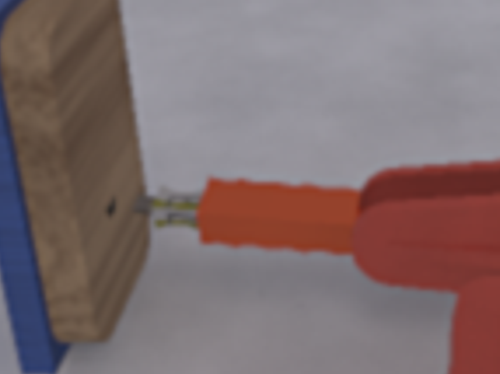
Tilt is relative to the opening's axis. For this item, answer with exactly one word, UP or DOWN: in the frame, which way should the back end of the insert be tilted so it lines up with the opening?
UP
